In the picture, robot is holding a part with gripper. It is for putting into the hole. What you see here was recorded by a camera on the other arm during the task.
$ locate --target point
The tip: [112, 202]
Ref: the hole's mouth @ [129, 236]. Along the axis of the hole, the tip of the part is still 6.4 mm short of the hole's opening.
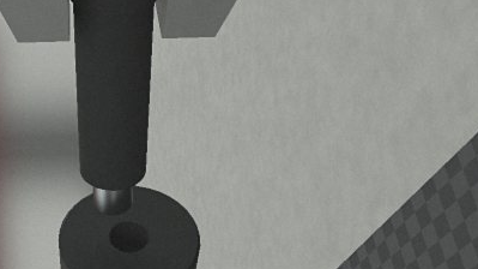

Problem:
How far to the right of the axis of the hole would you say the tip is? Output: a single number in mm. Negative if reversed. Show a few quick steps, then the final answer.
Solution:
Tip at [112, 202], hole at [129, 236]
Gap along the axis ≈ 6.4 mm
Pushed straight in, it lands at [111, 235]
Its miss has a component of 17.4 px to the left
Scale that way ≈ 7.76 px/mm
Offset = 17.4 / 7.76 = 2.2 mm
So: -2.2
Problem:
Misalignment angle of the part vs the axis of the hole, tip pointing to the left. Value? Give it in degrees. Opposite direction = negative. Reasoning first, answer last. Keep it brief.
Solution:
Tip at [112, 202]
20 mm back along its center line: [113, 55]
If it were straight, that would be at [115, 69]
The difference has a component of 3.3 px to the left
At about 10.03 px/mm, that's 3.3 / 10.03 = 0.3 mm
Its back end leans asin(0.3 / 20) = 1° that way, so its tip points to the right
So: -1
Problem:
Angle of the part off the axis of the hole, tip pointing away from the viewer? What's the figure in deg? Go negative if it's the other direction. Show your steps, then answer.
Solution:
Tip at [112, 202]
20 mm back along its center line: [113, 55]
If it were straight, that would be at [115, 69]
The difference has a component of 14.1 px away from the viewer
At about 6.35 px/mm, that's 14.1 / 6.35 = 2.2 mm
Its back end leans asin(2.2 / 20) = 6° that way, so its tip points toward the viewer
So: -6
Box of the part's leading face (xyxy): [93, 189, 132, 216]
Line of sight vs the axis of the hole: 38°
